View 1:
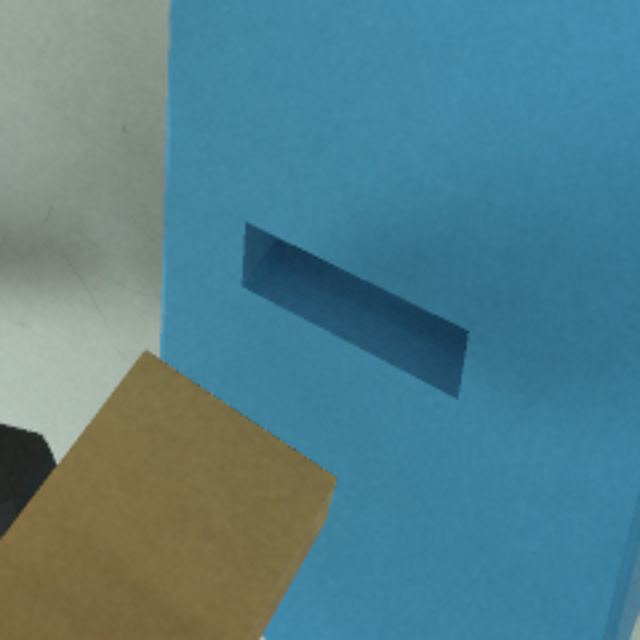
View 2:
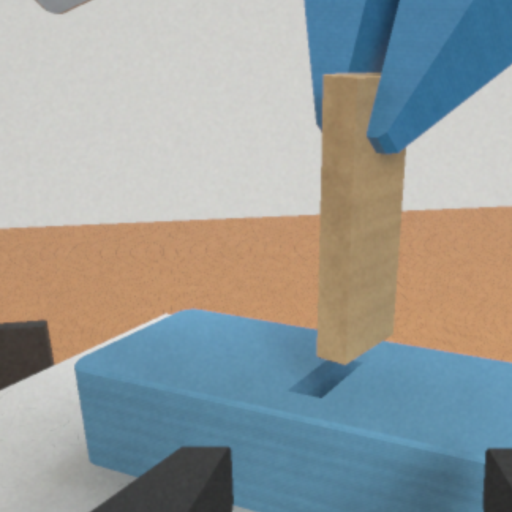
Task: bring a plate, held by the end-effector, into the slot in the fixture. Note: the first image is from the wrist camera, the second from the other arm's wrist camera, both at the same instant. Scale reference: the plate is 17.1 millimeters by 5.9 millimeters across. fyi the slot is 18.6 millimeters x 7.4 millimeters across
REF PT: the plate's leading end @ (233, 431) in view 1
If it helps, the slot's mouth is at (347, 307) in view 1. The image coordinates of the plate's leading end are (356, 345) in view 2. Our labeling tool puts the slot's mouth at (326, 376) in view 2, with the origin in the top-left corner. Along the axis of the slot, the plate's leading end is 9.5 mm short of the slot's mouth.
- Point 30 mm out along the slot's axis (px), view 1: (156, 599)
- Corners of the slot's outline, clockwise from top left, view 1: (245, 221), (469, 331), (458, 399), (241, 286)
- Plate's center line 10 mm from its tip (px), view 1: (170, 527)
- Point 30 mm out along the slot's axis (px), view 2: (324, 223)
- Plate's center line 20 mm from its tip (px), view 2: (361, 237)
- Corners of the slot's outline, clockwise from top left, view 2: (286, 390), (331, 356), (363, 362), (321, 398)
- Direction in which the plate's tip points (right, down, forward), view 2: [-0.04, 0.91, 0.41]
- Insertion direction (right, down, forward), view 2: [0.00, 0.92, 0.39]
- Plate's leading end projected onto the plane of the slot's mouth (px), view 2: (356, 393)
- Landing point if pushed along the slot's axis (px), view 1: (286, 353)
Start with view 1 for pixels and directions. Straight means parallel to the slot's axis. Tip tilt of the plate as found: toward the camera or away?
As found, the tip is tilted 2° toward the camera.
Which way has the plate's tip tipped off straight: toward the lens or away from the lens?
Toward the lens, by 2°.
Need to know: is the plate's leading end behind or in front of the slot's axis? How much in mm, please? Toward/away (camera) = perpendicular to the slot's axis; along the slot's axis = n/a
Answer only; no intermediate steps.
9.6 mm behind
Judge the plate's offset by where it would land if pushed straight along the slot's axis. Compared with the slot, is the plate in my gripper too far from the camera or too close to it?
It's too far from the camera.
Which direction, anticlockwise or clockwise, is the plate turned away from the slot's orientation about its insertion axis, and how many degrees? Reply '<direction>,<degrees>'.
clockwise,6
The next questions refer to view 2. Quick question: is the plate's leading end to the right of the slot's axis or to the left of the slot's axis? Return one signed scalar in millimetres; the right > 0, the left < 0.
5.6
